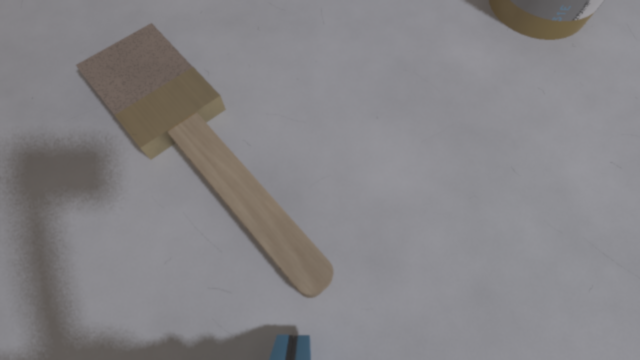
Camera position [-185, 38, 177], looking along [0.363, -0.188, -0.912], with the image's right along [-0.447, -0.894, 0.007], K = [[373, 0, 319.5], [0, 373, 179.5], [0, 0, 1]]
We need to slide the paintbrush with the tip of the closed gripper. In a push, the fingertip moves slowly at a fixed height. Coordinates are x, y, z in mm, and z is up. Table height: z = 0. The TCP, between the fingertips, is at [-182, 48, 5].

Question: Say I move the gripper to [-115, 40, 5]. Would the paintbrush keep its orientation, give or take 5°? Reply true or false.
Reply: false

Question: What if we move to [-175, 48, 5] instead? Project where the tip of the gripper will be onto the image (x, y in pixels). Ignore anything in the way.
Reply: [285, 336]
